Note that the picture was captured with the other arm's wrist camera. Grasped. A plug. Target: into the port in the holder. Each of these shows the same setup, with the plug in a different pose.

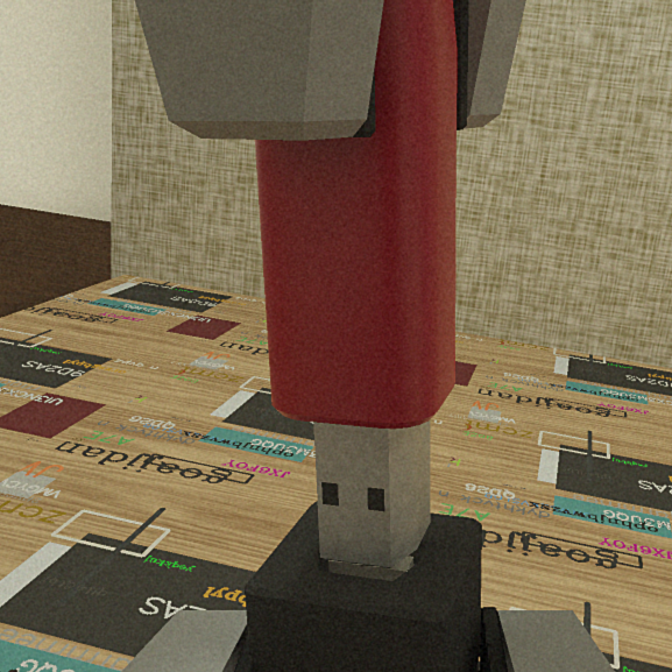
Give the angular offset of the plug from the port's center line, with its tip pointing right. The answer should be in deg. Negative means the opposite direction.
0
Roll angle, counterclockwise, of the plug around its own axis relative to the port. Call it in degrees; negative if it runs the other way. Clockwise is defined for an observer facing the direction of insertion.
0
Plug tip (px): x=370, y=540
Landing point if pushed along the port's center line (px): x=370, y=549
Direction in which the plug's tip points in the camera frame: [0.01, 0.96, 0.29]

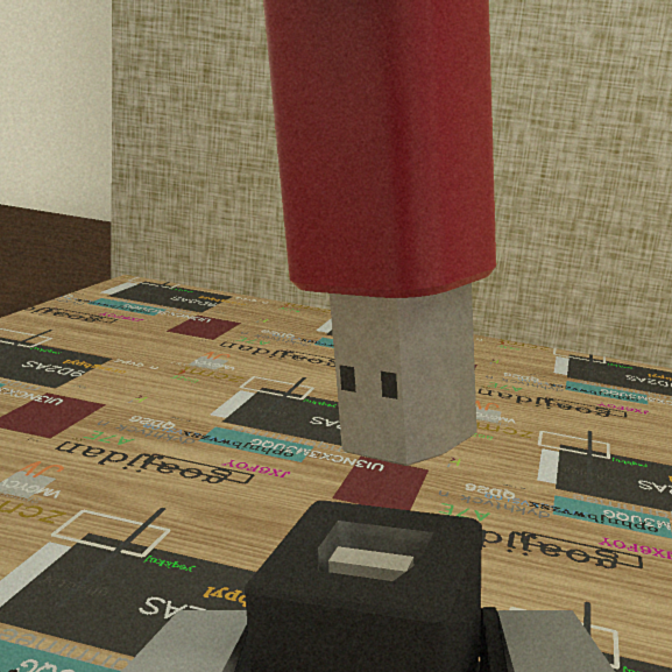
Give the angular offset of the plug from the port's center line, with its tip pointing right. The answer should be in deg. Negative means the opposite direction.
2
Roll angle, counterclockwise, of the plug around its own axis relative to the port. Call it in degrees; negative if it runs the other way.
-19
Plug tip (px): x=404, y=442
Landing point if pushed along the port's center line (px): x=406, y=566
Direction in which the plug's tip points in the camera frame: [0.05, 0.96, 0.26]

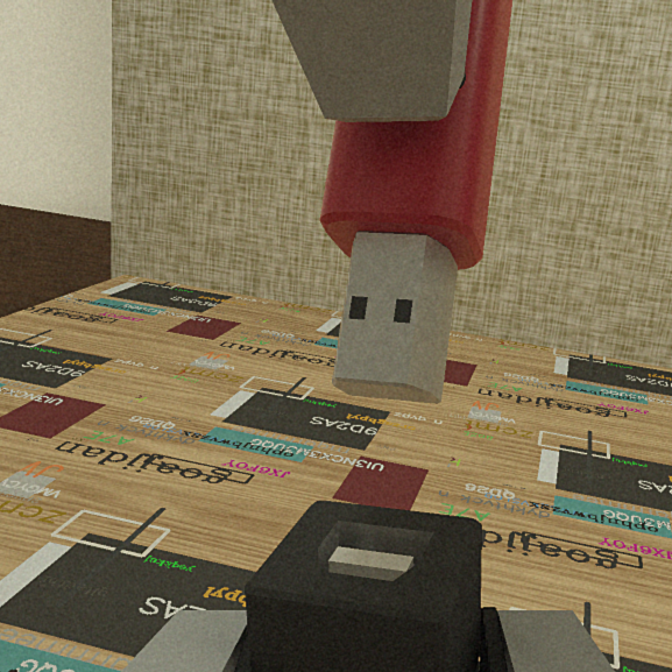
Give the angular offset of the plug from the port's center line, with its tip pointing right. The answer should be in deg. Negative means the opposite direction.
-9
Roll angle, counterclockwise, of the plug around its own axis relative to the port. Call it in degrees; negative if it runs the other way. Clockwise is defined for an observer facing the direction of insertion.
1
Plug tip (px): x=382, y=392
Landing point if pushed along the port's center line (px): x=385, y=532
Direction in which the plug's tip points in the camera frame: [-0.13, 0.97, -0.20]

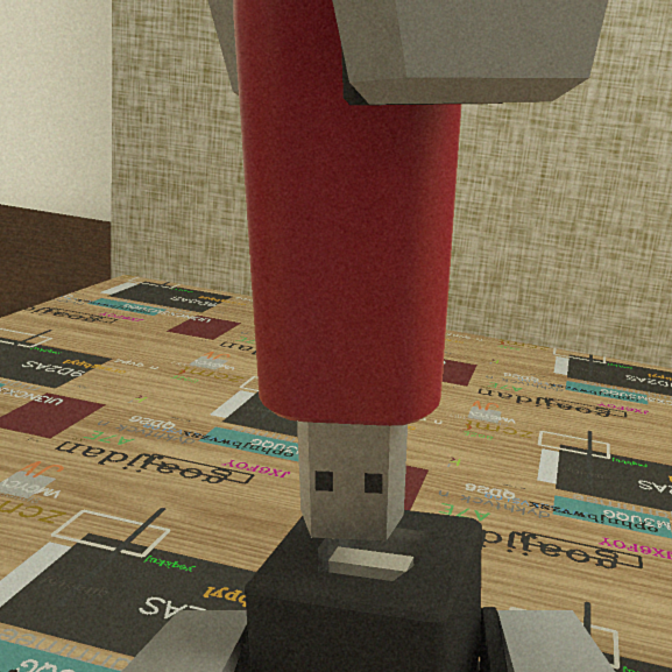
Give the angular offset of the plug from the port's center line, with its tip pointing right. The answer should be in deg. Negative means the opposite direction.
-2
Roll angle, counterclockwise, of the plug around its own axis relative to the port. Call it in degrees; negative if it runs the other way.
14
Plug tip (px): x=353, y=508
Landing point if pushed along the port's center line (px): x=354, y=547
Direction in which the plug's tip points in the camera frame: [-0.04, 0.86, 0.51]

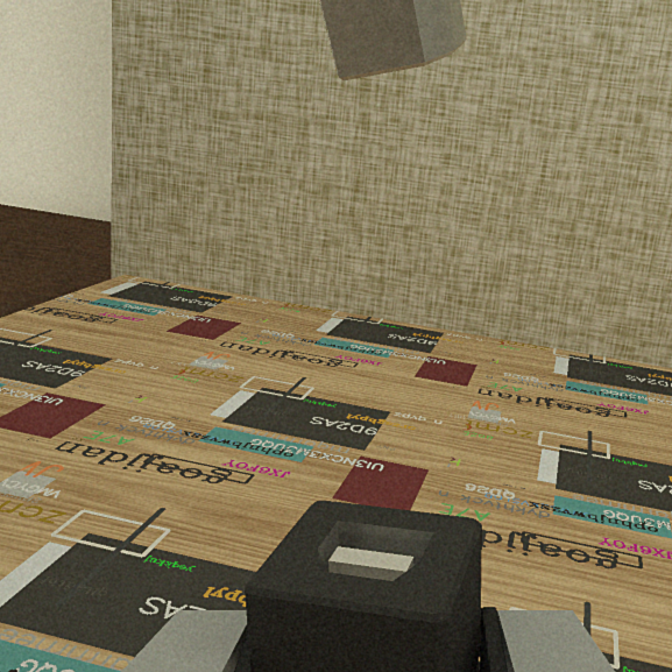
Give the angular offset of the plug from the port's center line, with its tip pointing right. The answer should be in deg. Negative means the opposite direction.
12
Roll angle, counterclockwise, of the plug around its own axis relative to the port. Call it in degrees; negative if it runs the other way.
0
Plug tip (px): x=397, y=63
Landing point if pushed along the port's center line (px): x=405, y=557
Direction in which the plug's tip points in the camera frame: [0.21, 0.87, 0.44]

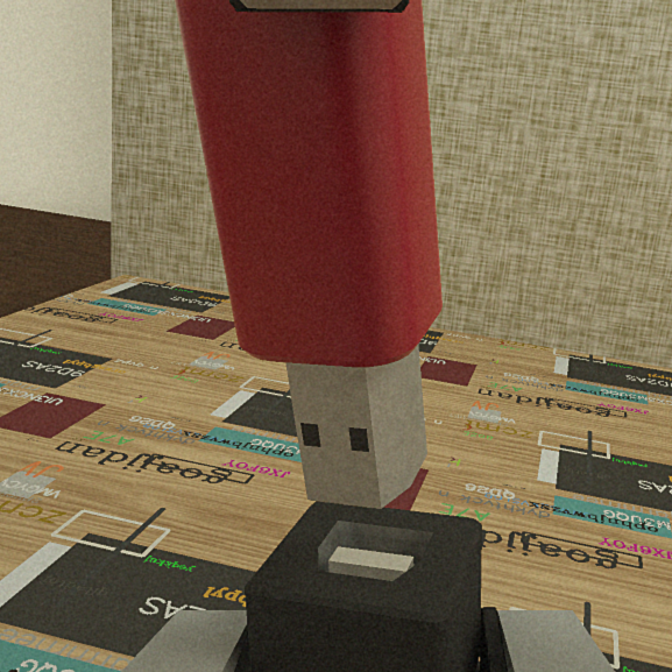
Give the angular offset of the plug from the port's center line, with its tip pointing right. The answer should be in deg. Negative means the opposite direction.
4
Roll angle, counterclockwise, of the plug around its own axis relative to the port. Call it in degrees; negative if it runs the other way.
-3
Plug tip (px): x=362, y=477
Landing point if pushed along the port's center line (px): x=365, y=564
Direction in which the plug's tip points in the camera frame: [0.08, 0.91, 0.42]

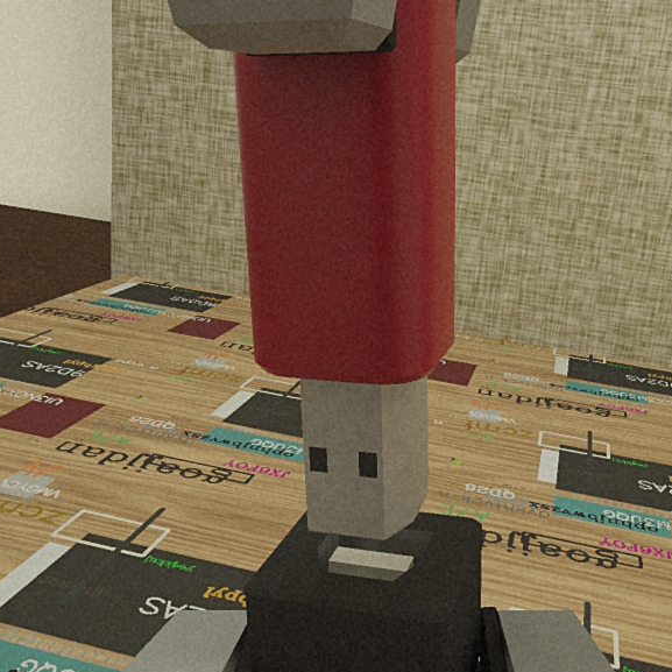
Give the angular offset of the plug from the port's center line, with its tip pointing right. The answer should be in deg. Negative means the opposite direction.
0
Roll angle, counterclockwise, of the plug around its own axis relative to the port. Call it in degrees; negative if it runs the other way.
0
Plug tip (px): x=362, y=513
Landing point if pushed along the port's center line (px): x=364, y=576
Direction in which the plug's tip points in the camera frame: [0.01, 0.96, 0.29]

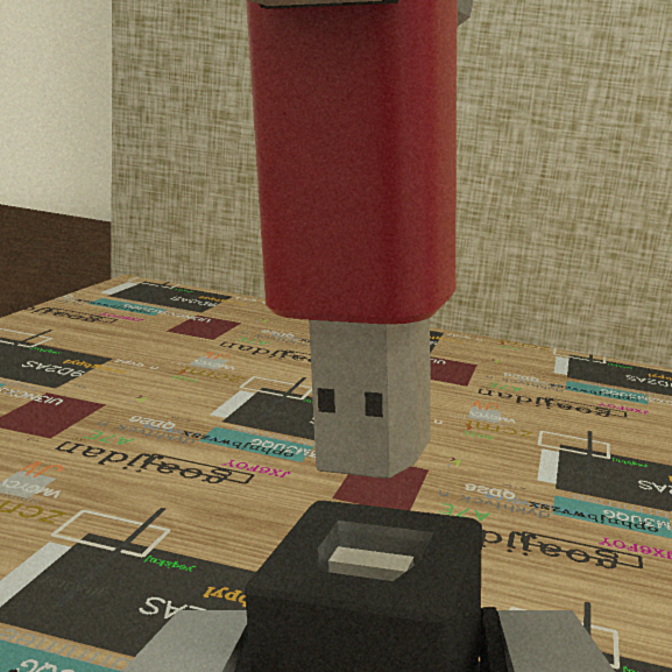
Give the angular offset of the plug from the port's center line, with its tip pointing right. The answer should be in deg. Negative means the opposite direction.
0
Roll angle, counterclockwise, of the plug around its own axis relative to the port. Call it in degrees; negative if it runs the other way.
0
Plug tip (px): x=368, y=456
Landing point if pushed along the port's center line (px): x=370, y=549
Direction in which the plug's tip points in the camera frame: [0.01, 0.96, 0.29]
